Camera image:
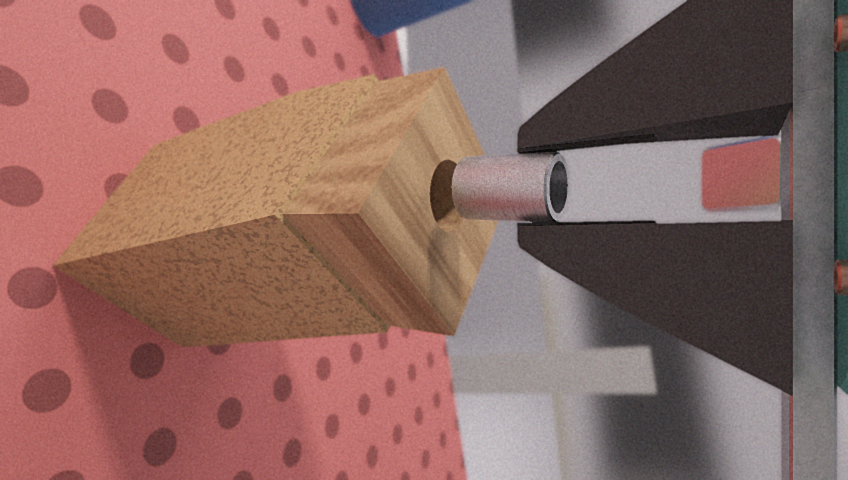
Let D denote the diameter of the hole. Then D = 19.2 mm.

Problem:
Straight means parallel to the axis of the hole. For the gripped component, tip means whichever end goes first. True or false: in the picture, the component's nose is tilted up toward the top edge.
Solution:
True
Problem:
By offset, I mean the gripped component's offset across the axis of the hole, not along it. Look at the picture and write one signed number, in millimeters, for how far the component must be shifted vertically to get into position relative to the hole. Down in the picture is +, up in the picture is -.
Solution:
+1.8 mm
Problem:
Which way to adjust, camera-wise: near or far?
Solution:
Far.
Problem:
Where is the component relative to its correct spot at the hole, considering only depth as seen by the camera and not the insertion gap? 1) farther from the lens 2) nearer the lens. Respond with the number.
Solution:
2
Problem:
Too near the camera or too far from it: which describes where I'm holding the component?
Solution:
Too near the camera.
